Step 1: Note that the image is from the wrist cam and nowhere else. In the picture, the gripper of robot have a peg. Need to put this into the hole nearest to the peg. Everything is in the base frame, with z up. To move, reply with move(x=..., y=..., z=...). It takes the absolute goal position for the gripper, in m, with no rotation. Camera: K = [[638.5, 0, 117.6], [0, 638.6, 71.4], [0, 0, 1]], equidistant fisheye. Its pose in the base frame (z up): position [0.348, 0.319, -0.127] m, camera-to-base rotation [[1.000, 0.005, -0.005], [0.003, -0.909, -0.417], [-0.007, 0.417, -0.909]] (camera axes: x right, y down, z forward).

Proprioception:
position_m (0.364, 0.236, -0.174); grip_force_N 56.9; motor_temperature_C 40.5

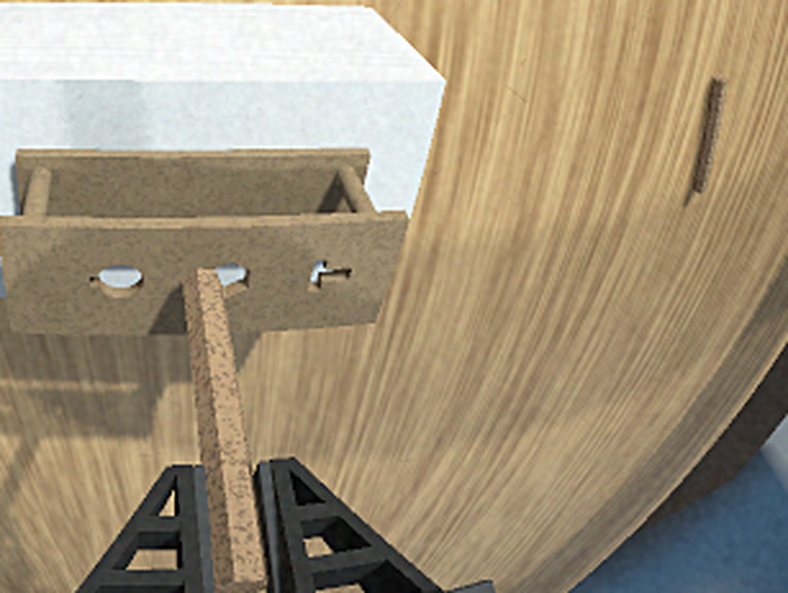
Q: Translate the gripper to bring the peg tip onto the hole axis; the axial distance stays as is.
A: move(x=0.370, y=0.233, z=-0.174)
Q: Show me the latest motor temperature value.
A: 40.5 C
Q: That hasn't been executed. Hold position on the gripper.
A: move(x=0.364, y=0.236, z=-0.174)
